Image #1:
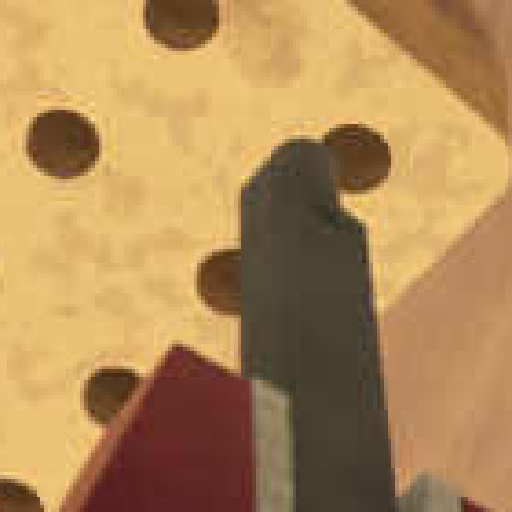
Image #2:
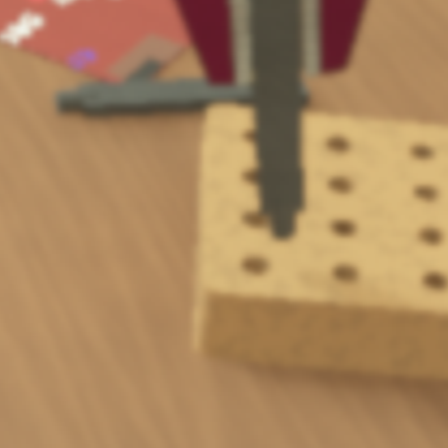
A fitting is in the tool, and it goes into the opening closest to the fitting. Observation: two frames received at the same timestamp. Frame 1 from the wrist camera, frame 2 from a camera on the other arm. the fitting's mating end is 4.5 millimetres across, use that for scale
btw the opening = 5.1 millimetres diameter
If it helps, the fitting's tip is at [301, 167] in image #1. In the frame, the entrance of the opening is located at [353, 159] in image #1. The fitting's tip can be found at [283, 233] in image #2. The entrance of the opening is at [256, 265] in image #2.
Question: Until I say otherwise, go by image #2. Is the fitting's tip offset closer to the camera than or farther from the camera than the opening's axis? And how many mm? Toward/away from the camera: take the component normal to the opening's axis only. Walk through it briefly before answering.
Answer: Image #2: tip at [283, 233], opening at [256, 265]
Image #1: tip at [301, 167], opening at [353, 159]
Let g be the gap along the axis, d the offset away from image #2's camera, and s the offset to the right in image #2
s ≈ 3.6 mm
In image #2 it looks 5.6 mm out along the axis: 0.8 g + 0.6 d = 5.6
In image #1 it looks -3.1 mm across the axis (right is positive): -0.63 d - 0.78 s = -3.1
Solving: g = 6.7 mm, d = 0.5 mm
Final answer: 0.5 mm farther

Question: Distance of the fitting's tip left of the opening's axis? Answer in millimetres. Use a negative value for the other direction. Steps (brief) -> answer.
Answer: Tip at [283, 233], opening at [256, 265]
Gap along the axis ≈ 6.5 mm
Pushed straight in, it lands at [278, 266]
Its miss has a component of 21.9 px right
Scale that way ≈ 6.14 px/mm
Offset = 21.9 / 6.14 = 3.6 mm
Final answer: -3.6

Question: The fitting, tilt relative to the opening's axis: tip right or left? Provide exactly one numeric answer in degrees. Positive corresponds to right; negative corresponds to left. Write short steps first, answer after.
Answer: Tip at [283, 233]
30 mm back along its center line: [275, 65]
If it were straight, that would be at [309, 67]
The difference has a component of 33.8 px left
At about 6.74 px/mm, that's 33.8 / 6.74 = 5.0 mm
Its back end leans asin(5.0 / 30) = 10° that way, so its tip points right
Final answer: 10
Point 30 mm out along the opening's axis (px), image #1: [317, 394]
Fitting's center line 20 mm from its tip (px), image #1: [312, 360]
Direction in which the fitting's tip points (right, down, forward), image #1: [-0.05, -0.43, 0.90]
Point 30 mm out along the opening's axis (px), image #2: [279, 104]
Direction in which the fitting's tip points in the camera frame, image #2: [0.07, 0.69, 0.72]
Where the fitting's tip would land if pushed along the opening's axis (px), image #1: [309, 127]
